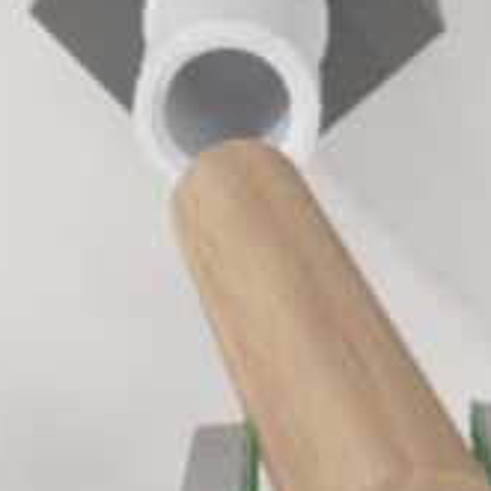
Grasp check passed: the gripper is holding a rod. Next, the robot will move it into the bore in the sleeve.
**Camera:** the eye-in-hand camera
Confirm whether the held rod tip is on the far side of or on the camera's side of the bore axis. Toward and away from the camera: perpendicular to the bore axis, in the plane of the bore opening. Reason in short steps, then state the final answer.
Tip at (238, 206), bore at (227, 116)
Gap along the axis ≈ 25.4 mm
Pushed straight in, it lands at (243, 135)
Its miss has a component of 17.5 px away from the camera
Scale that way ≈ 6.09 px/mm
Offset = 17.5 / 6.09 = 2.9 mm
So: far side
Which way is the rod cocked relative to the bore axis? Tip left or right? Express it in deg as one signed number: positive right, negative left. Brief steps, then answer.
Tip at (238, 206)
50 mm back along its center line: (324, 381)
If it were straight, that would be at (225, 401)
The difference has a component of 96.9 px right
At about 8.79 px/mm, that's 96.9 / 8.79 = 11.0 mm
Its back end leans asin(11.0 / 50) = 13° that way, so its tip points left
So: -13
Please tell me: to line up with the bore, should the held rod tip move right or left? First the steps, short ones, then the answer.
Tip at (238, 206), bore at (227, 116)
Gap along the axis ≈ 25.4 mm
Pushed straight in, it lands at (243, 135)
Its miss has a component of 18.1 px right
Scale that way ≈ 6.34 px/mm
Offset = 18.1 / 6.34 = 2.9 mm
So: left
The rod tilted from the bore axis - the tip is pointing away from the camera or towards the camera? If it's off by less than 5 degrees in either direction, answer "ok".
ok
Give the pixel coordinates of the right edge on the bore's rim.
(291, 122)
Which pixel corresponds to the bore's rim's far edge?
(222, 177)
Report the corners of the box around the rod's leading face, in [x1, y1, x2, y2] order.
[170, 139, 305, 270]
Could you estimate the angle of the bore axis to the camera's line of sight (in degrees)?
22 degrees
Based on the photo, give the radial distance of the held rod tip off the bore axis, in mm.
4.0 mm
